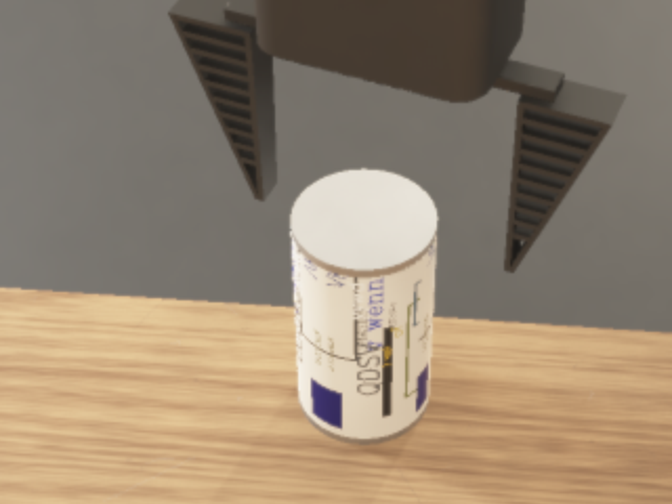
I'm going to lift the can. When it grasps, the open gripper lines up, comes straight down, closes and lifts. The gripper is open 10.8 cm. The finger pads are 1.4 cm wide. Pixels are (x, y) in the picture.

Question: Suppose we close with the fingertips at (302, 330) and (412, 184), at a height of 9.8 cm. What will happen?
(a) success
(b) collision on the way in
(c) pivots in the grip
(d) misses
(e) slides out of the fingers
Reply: a
